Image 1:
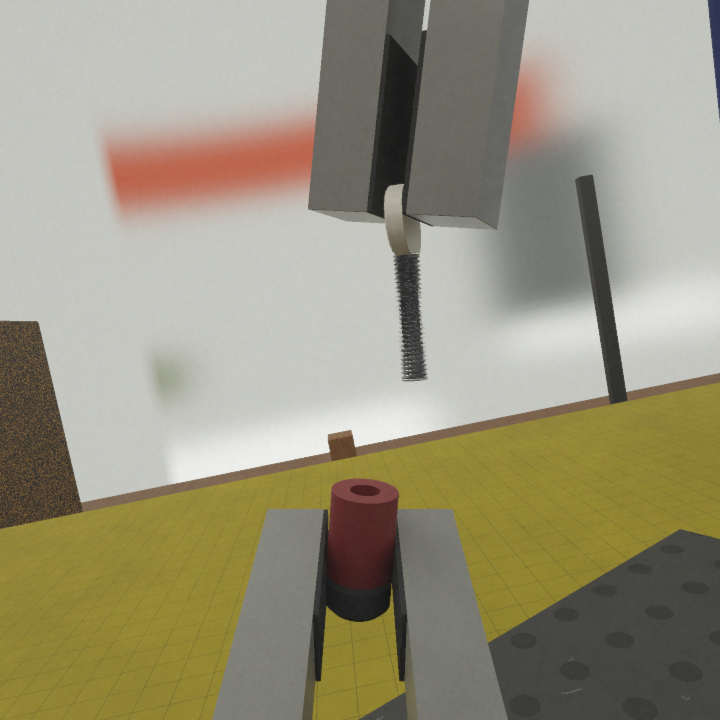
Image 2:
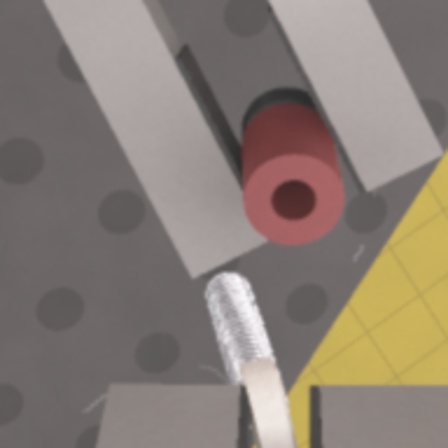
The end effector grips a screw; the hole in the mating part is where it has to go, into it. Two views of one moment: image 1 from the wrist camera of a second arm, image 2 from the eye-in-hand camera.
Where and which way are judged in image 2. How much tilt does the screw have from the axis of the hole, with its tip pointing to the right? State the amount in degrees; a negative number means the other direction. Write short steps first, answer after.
Tip at (227, 290)
20 mm back along its center line: (260, 396)
If it were straight, that would be at (227, 399)
The difference has a component of 32.4 px to the right
At about 10.3 px/mm, that's 32.4 / 10.3 = 3.1 mm
Its tail end leans asin(3.1 / 20) = 9° that way, so its tip points to the left
Answer: -9
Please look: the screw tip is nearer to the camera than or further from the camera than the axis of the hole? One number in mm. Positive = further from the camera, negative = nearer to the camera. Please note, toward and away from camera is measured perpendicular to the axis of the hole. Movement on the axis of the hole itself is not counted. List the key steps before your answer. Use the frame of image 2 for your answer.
Image 2: tip at (227, 290), hole at (293, 200)
Image 1: tip at (414, 379), hole at (365, 490)
Let g be the gap along the axis, d the offset away from image 2's camera, and s the offset to the right in image 2
s ≈ -8.5 mm
In image 2 it looks 9.2 mm out along the axis: 0.46 g + 0.89 d + 0.05 s = 9.2
In image 1 it looks 20.0 mm out along the axis: 0.94 g + 0.33 d + 0.13 s = 20.0
Solving: g = 22.8 mm, d = -1.0 mm
Answer: -1.0
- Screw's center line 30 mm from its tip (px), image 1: (403, 210)
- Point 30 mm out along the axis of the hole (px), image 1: (376, 335)
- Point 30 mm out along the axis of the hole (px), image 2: (307, 330)
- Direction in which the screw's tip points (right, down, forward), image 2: [-0.20, -0.34, 0.92]
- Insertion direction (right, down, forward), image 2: [-0.04, -0.35, 0.94]
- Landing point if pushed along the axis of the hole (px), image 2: (227, 196)
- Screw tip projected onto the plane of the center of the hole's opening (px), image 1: (404, 501)
